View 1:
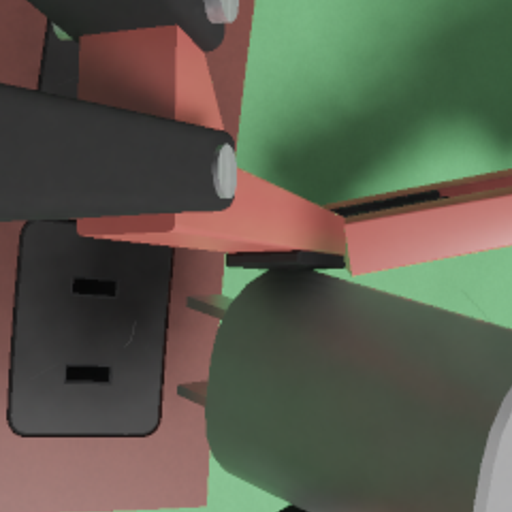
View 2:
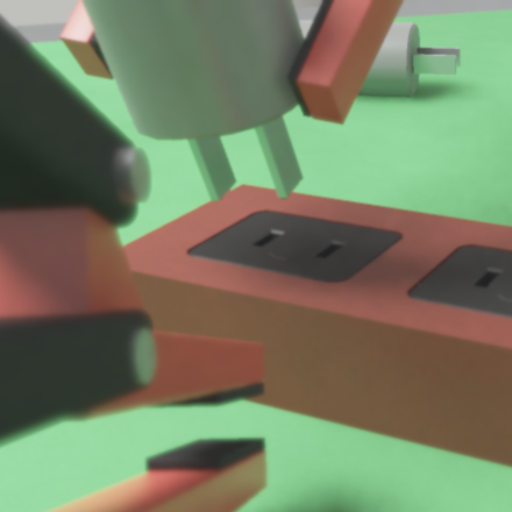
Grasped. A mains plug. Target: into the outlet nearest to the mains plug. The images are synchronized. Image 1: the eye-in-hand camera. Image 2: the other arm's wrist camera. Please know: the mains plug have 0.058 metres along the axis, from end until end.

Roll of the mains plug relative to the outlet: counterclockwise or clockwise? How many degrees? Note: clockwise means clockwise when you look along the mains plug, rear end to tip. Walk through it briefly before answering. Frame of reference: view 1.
Across its tip, its midline runs from [191, 391] to [202, 294]
Matched to the outlet, that would run from [189, 391] to [205, 294]
So it's rolled about 4° counterclockwise
=> 4 degrees counterclockwise
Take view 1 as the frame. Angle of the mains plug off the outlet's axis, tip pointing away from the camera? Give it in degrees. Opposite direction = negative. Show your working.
If it were straight, the mains plug would be seen about 29° from end-on
It's seen about 44° from end-on
Its rear end leans 44 - 29 = 15° away from the camera, so its tip points toward the camera
=> -15
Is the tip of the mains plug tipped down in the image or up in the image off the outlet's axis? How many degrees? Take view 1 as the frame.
6 degrees up
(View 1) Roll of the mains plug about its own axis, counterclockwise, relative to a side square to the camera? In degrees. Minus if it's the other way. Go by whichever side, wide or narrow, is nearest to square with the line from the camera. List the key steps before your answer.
Across its tip, its midline runs from [191, 391] to [202, 294]
Square to the camera, that would run from [179, 390] to [215, 296]
So it's rolled about 20° counterclockwise
=> 20
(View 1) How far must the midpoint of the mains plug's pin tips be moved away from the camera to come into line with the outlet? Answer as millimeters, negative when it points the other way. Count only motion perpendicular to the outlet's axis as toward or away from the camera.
-10.7
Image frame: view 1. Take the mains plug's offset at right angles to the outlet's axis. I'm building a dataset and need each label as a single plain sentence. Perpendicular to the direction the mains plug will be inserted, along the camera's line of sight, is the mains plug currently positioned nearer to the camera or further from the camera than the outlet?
It is positioned further from the camera.
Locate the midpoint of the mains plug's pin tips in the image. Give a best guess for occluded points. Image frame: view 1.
[196, 343]
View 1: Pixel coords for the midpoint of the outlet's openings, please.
[92, 330]
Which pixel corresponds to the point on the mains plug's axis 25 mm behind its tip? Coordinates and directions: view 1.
[324, 393]
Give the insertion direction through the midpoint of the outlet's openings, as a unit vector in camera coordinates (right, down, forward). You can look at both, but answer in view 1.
[-0.72, -0.06, 0.70]
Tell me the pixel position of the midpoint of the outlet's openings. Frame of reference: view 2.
[297, 243]
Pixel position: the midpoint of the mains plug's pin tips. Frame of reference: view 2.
[258, 191]
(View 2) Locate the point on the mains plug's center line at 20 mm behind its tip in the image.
[216, 76]
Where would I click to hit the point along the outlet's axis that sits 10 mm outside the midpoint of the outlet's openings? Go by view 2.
[293, 189]
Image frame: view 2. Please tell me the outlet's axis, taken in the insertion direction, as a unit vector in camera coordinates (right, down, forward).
[0.00, 0.90, 0.43]
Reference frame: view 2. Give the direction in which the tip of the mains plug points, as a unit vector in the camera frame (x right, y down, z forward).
[0.23, 0.81, 0.54]
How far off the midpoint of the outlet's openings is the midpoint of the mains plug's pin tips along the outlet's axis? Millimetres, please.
13.0 mm
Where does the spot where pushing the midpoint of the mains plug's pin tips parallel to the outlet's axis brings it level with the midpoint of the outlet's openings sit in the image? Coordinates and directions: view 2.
[263, 265]
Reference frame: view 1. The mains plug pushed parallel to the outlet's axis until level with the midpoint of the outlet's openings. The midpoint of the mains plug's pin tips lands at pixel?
[156, 334]
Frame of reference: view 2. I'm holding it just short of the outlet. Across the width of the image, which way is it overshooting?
To the left.
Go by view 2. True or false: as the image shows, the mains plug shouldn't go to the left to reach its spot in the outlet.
True
